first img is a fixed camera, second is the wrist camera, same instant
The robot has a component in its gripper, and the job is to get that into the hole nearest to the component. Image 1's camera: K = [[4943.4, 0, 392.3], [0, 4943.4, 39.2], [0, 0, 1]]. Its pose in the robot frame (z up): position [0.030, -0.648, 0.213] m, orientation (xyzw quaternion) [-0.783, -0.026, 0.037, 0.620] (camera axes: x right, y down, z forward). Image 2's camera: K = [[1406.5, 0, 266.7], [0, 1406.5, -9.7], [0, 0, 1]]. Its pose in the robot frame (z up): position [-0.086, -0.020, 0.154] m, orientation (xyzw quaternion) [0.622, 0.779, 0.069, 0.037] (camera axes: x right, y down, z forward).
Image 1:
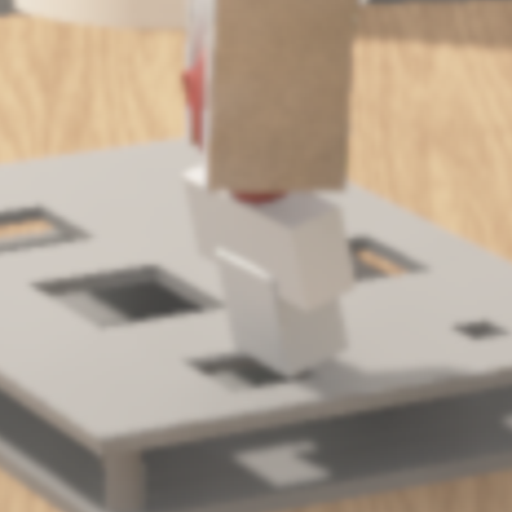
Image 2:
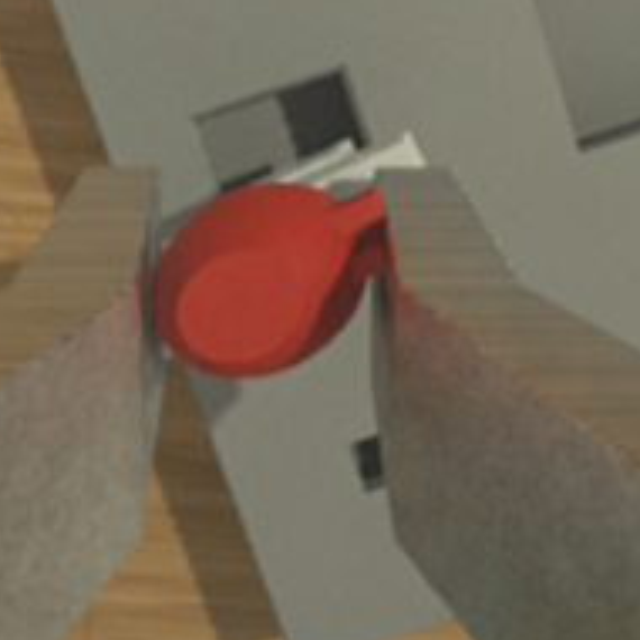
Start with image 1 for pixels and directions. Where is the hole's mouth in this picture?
(251, 368)
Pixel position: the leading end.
(291, 349)
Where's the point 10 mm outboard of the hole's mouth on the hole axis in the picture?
(248, 298)
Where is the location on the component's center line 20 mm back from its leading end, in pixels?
(266, 220)
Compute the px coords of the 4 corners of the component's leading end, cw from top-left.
(236, 348), (293, 322), (346, 350), (289, 377)
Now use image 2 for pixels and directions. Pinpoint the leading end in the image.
(309, 211)
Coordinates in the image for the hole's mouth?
(285, 150)
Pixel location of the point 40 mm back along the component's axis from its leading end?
(252, 290)
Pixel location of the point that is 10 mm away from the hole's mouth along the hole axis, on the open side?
(290, 178)
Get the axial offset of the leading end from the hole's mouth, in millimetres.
2 mm
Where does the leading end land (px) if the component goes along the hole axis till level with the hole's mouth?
(308, 206)
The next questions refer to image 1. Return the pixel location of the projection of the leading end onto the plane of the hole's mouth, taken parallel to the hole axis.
(291, 361)
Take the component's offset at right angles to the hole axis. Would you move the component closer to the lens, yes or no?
Yes
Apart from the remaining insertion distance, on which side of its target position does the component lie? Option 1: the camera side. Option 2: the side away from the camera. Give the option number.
2
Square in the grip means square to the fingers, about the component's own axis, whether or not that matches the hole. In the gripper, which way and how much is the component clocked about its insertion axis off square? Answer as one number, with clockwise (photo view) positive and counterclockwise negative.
-26°
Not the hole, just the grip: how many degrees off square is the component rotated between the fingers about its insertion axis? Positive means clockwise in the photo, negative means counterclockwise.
-26°
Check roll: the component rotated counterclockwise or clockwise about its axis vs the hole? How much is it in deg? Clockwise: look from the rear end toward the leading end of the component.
counterclockwise, 8 deg
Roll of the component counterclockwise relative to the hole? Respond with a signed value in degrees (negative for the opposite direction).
8
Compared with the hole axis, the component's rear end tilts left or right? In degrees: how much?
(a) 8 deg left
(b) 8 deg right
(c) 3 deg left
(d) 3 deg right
a
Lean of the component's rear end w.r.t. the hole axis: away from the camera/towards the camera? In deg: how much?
towards, 10 deg
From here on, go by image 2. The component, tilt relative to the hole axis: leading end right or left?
right
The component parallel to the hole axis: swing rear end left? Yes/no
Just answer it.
no
